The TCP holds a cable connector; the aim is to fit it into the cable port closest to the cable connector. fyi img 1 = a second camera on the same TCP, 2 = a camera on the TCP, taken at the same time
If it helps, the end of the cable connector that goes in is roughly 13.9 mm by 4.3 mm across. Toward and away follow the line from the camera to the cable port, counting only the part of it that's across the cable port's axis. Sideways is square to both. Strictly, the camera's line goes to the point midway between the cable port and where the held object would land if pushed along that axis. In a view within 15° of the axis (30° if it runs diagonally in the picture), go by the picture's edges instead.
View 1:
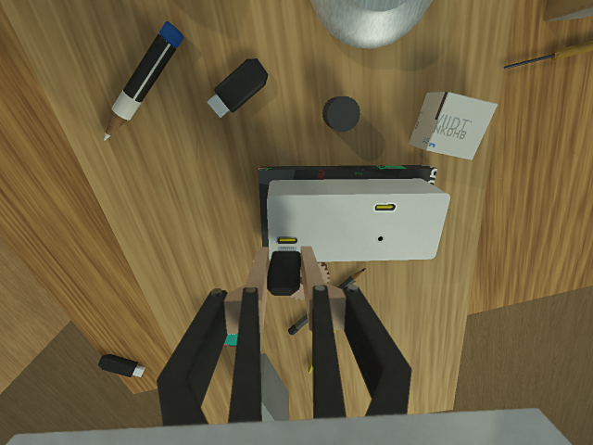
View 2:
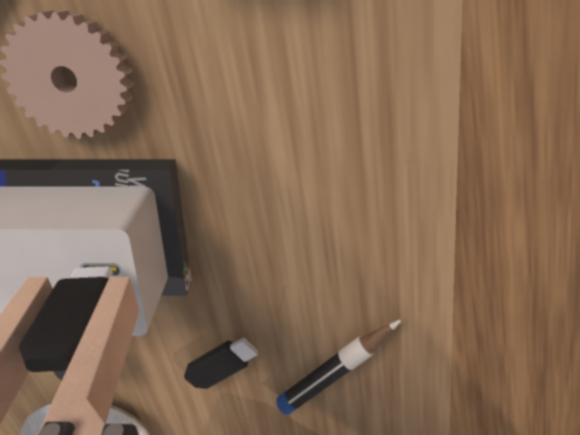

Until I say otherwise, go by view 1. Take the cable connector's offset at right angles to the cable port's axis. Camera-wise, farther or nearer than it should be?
Farther
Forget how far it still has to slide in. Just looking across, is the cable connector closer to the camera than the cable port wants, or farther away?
farther away
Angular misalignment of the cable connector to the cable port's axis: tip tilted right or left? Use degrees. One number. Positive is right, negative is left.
+5
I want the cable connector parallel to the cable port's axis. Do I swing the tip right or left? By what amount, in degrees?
5° left
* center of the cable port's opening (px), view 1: (287, 240)
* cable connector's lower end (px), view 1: (287, 249)
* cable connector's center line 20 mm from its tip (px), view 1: (285, 264)
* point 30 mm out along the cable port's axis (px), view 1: (288, 263)
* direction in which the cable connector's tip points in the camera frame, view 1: [0.04, -0.42, 0.91]
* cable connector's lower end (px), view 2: (93, 271)
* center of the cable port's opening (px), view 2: (101, 270)
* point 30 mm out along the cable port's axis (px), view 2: (68, 322)
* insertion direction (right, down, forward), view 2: [0.00, -0.48, 0.87]
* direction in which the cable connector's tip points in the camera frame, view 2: [-0.09, -0.48, 0.87]
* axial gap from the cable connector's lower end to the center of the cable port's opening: 6 mm
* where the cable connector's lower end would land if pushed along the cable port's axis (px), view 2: (99, 262)
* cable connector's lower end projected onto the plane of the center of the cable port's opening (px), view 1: (287, 244)
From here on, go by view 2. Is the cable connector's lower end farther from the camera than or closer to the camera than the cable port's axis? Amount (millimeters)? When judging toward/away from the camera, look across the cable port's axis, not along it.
3 mm closer
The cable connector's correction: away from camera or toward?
Away from the camera.
